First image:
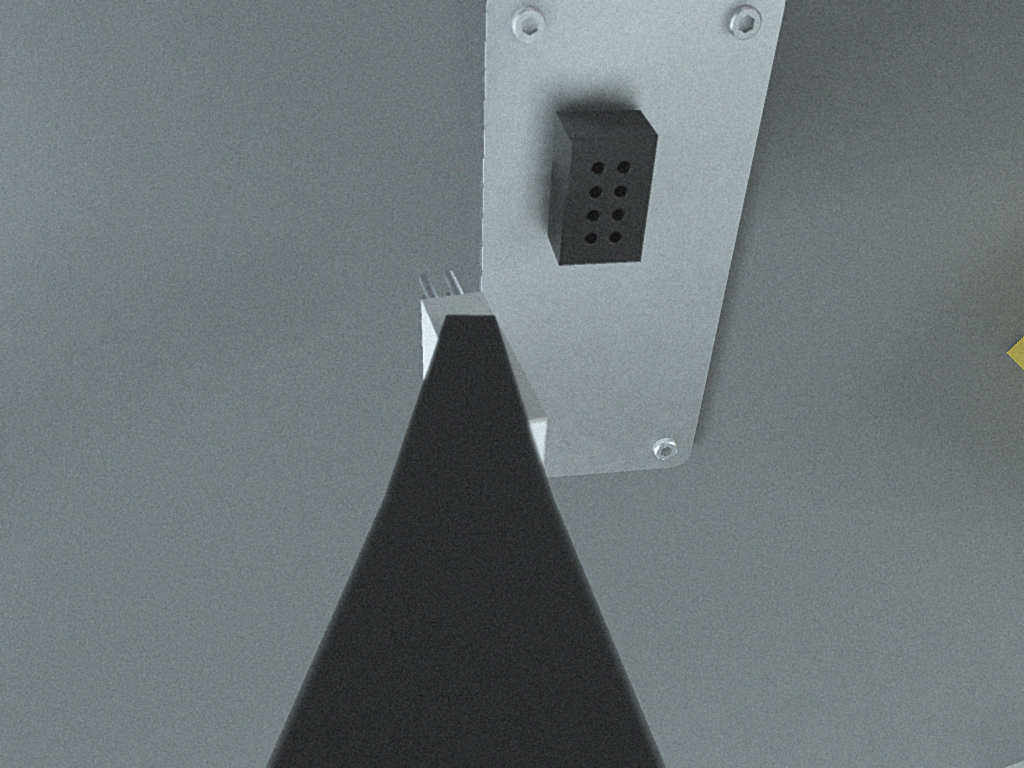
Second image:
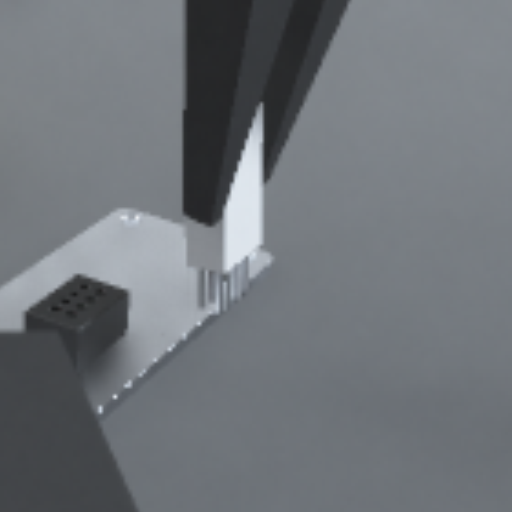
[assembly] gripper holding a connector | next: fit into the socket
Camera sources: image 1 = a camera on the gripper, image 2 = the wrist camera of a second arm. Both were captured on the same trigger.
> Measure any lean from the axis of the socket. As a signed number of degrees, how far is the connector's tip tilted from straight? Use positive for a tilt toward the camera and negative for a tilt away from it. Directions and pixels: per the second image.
+4°
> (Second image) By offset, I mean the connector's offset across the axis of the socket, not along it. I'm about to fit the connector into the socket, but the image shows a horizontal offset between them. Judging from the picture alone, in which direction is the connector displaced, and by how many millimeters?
Right, 27 mm.
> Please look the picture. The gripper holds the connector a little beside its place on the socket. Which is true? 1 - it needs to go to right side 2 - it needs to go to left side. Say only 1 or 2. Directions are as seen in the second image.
2
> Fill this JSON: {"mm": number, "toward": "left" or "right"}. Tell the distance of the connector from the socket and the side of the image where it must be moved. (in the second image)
{"mm": 27, "toward": "left"}
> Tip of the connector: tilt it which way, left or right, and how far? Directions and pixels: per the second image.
8° to the left
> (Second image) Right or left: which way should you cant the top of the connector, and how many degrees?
Right, 8 degrees
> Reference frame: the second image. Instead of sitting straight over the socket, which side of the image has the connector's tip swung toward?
Right
